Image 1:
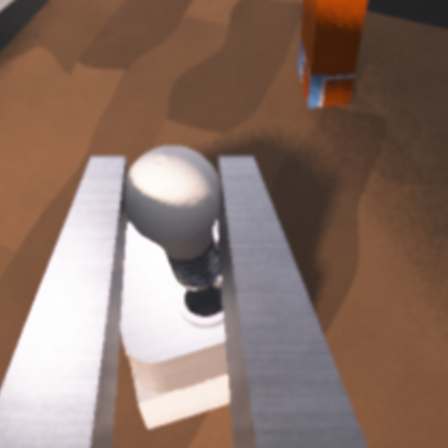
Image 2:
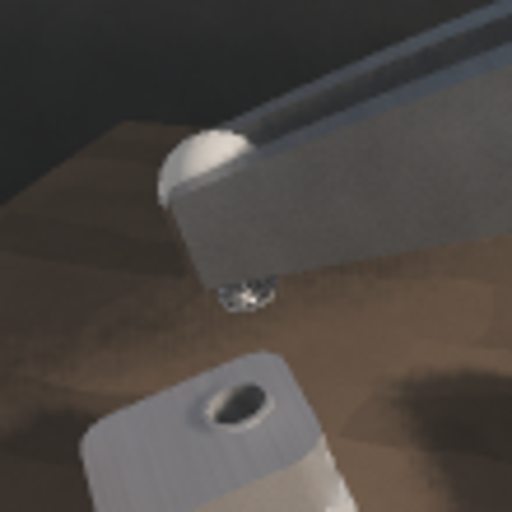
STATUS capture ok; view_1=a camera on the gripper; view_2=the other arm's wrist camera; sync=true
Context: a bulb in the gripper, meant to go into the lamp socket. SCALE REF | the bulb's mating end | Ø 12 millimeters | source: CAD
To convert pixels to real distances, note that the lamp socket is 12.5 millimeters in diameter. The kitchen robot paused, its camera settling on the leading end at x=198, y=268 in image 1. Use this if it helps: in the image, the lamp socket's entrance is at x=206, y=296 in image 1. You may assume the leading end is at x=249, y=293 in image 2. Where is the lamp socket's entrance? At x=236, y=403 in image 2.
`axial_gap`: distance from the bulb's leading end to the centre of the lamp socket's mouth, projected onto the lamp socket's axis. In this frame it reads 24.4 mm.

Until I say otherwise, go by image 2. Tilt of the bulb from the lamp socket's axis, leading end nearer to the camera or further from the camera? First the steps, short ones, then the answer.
If it were straight, the bulb would be seen about 59° from end-on
It's seen about 53° from end-on
Its back end leans 59 - 53 = 6° nearer to the camera, so its leading end points further from the camera
Final answer: further
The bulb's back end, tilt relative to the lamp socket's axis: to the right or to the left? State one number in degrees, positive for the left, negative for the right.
-2
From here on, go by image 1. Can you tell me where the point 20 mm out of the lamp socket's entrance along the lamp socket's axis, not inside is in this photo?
x=196, y=246
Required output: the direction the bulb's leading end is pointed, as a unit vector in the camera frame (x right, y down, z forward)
[0.24, 0.77, 0.59]
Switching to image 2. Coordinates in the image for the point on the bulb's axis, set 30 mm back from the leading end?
x=207, y=164
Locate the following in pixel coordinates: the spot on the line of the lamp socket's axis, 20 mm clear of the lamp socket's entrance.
x=205, y=327
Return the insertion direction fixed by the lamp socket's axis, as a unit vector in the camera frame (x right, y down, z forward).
[0.21, 0.71, 0.68]
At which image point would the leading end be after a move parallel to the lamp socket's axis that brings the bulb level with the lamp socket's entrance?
x=284, y=388
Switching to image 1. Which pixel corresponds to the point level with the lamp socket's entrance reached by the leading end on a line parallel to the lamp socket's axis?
x=210, y=332
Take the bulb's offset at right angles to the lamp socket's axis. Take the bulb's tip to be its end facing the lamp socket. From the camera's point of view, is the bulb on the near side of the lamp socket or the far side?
The near side.
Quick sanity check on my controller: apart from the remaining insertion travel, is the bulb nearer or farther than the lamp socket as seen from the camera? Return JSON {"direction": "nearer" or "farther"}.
{"direction": "nearer"}
